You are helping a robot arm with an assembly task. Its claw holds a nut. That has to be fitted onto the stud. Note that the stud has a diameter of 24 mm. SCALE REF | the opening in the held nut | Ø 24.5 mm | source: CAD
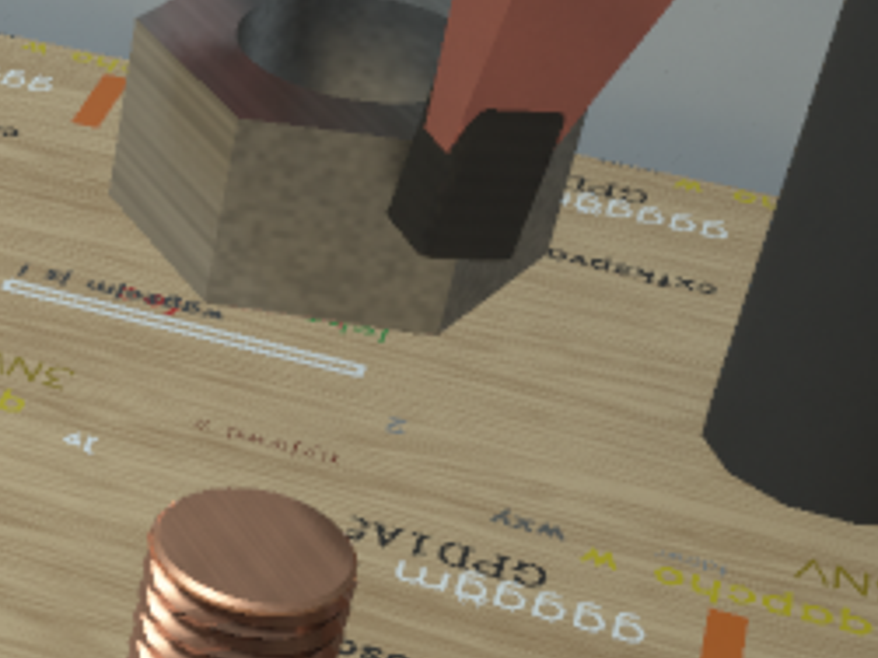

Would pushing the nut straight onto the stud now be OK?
Yes. It's lined up and straight, so guide it straight on.
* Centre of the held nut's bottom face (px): (323, 226)
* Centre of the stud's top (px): (255, 543)
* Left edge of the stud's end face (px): (159, 524)
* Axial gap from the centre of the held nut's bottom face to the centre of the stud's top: 41 mm
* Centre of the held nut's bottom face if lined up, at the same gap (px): (322, 226)
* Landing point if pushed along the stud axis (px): (256, 543)
